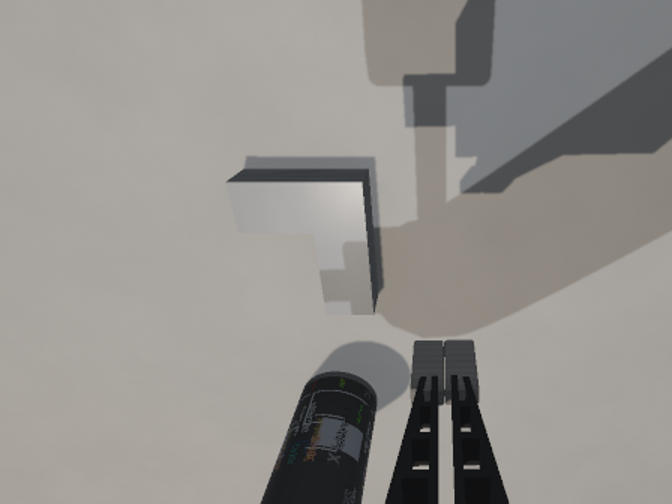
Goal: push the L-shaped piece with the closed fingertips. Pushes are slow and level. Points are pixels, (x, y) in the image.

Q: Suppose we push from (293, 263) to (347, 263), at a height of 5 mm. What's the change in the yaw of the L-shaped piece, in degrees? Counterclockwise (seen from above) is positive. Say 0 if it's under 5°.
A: 26
